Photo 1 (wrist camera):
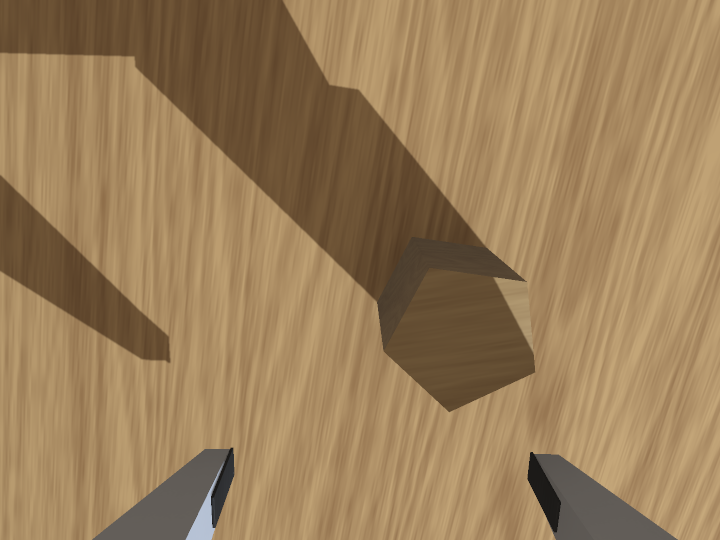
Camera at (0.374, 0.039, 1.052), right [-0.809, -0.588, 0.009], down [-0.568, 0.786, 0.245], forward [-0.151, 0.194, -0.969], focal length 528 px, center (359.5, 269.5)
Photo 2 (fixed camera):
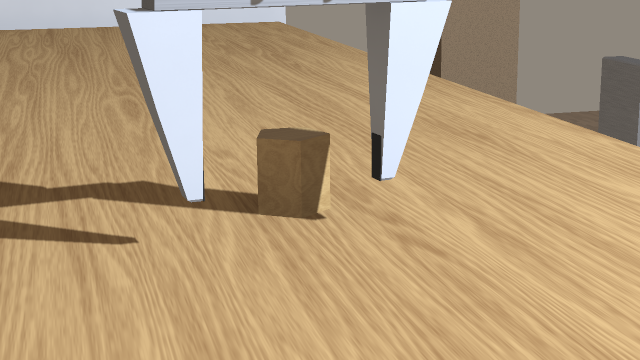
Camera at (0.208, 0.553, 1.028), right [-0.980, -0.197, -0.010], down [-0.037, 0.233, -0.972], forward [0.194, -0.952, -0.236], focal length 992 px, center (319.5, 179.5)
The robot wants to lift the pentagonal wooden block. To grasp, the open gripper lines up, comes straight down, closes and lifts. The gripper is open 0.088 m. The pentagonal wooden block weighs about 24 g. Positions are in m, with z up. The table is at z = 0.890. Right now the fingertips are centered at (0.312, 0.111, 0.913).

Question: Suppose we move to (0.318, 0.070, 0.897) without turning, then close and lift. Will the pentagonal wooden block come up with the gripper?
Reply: Yes.

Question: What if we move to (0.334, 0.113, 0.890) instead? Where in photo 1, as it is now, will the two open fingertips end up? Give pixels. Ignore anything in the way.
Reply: (189, 388) and (452, 393)

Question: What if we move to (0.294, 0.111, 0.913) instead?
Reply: (285, 491) and (574, 496)
